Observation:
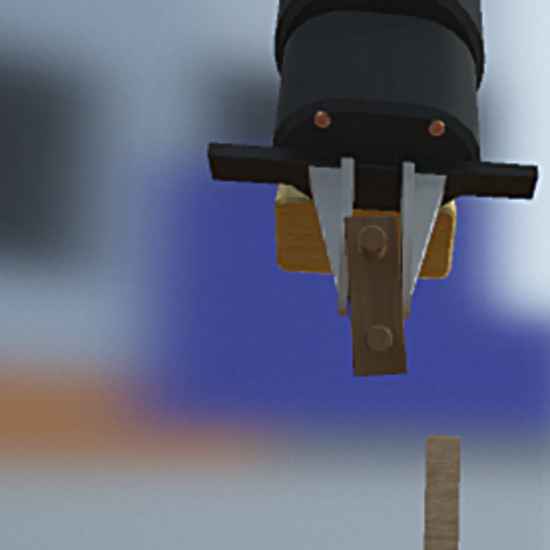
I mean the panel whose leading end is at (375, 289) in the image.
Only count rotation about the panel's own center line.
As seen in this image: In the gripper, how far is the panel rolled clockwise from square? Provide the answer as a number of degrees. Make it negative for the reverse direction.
-5
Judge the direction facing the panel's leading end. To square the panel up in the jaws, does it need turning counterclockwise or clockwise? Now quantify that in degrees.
5° clockwise
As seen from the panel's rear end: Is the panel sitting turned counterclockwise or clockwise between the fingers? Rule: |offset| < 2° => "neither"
clockwise
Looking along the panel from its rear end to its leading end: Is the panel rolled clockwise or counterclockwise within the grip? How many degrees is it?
5° clockwise
